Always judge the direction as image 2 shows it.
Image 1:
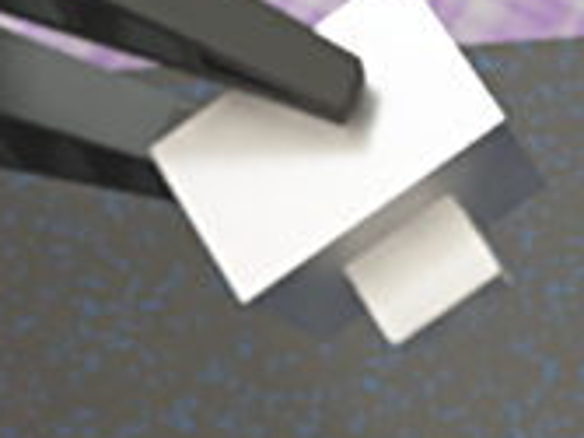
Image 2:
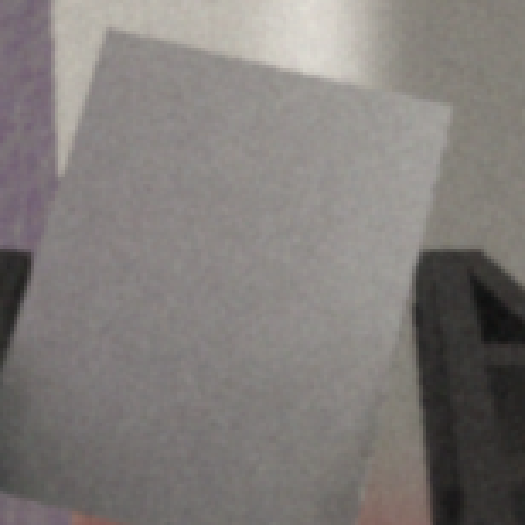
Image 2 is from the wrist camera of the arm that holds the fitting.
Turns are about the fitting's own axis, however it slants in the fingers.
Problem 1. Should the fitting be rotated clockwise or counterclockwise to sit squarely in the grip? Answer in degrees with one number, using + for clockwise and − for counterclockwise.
-13.8
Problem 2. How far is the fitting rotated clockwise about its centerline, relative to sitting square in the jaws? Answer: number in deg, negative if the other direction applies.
13.8
